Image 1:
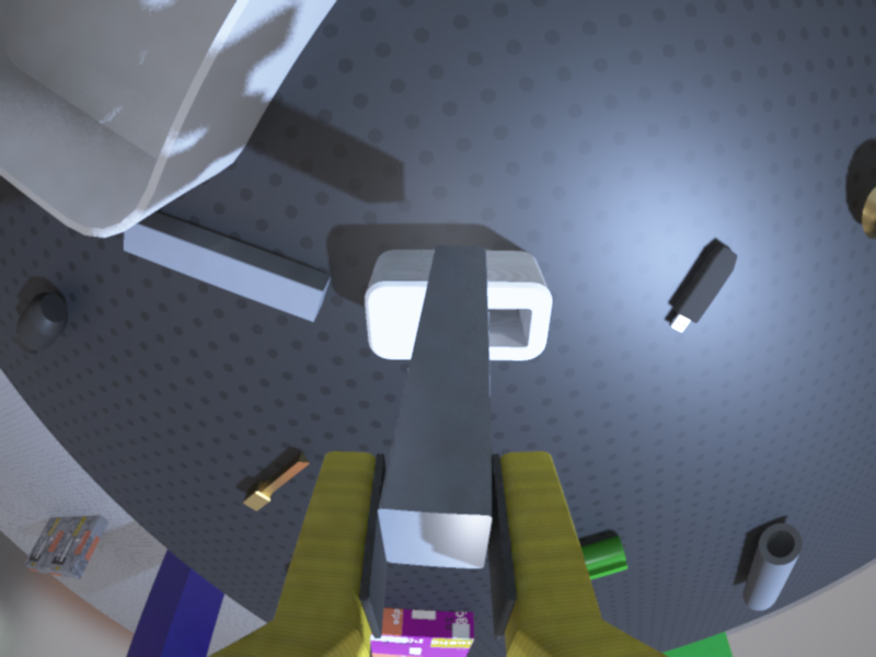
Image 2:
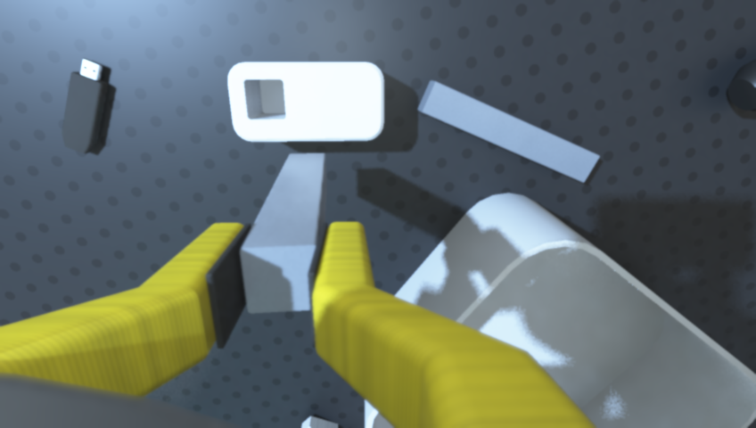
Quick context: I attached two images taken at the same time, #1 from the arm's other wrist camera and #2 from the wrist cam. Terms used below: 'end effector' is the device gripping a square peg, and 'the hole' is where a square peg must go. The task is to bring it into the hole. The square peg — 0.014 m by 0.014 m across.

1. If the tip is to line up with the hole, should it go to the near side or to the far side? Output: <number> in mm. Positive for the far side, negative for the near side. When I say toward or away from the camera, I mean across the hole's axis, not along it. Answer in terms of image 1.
29.0
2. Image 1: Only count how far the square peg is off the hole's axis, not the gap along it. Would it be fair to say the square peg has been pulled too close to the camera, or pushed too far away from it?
pulled
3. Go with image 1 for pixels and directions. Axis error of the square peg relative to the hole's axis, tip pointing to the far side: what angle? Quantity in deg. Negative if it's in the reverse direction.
1
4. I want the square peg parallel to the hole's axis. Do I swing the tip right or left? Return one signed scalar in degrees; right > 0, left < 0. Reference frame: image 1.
-3
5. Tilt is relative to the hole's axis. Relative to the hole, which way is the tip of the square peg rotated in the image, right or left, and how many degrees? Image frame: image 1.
Right, 3 degrees
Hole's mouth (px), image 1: (507, 328)
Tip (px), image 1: (460, 269)
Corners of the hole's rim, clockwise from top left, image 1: (485, 308), (532, 308), (527, 347), (483, 347)
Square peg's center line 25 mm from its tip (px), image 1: (456, 313)
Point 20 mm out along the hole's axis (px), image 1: (515, 365)
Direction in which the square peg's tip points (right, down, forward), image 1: [0.08, -0.53, 0.84]
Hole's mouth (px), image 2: (265, 99)
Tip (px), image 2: (308, 171)
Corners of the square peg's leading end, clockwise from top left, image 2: (288, 153), (325, 153), (327, 187), (291, 188)
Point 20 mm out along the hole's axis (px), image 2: (252, 104)
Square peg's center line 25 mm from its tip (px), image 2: (303, 189)
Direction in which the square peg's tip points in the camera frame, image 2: [-0.10, -0.34, 0.94]
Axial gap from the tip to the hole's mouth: 10.6 mm
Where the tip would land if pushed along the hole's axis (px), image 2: (311, 165)
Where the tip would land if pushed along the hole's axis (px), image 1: (459, 254)
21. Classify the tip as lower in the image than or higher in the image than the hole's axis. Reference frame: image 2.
Lower
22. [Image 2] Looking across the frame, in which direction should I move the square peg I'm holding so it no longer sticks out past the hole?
To the left.
